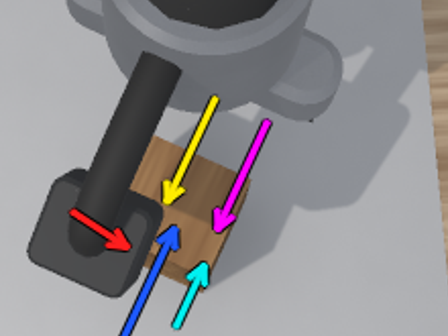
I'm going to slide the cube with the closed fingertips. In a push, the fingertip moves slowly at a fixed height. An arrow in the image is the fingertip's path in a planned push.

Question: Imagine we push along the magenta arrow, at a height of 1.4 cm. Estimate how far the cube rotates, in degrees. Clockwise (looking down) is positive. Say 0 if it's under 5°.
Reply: 27
